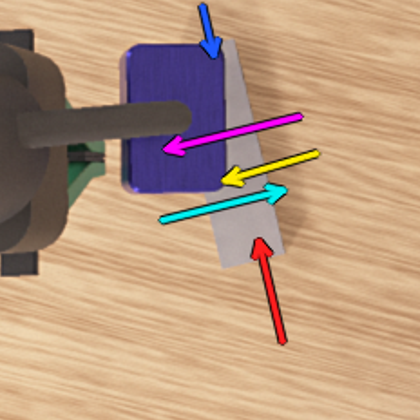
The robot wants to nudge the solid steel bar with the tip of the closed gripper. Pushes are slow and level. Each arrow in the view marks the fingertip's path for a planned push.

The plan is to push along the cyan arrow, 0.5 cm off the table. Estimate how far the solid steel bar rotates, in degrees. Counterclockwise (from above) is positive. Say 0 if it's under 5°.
44
